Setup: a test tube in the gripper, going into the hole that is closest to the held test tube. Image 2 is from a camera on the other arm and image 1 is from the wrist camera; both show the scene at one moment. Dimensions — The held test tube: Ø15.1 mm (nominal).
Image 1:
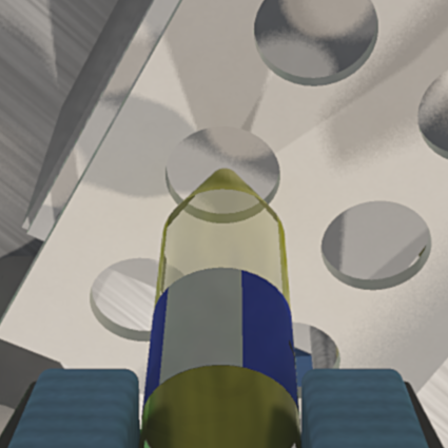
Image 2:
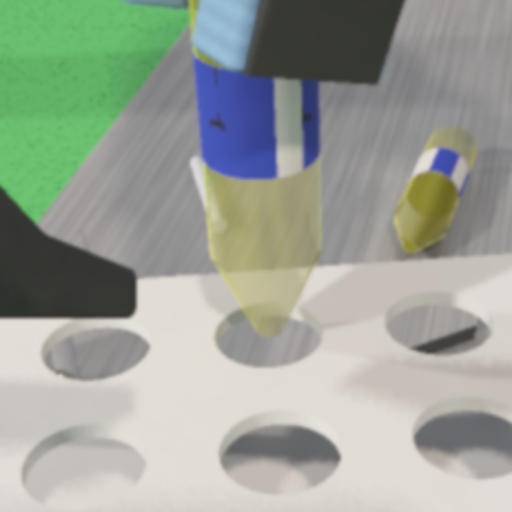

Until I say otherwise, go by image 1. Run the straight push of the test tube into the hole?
Yes. It's lined up and straight, so push it straight in.
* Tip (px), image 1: (224, 179)
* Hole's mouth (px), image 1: (222, 176)
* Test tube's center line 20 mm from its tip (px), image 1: (223, 274)
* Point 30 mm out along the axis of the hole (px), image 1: (219, 328)
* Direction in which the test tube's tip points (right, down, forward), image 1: [0.00, -0.46, 0.89]
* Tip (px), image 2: (269, 329)
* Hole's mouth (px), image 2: (268, 334)
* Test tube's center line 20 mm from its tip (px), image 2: (263, 207)
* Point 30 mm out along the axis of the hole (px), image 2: (258, 146)
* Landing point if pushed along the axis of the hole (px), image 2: (270, 334)
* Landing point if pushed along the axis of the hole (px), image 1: (224, 175)
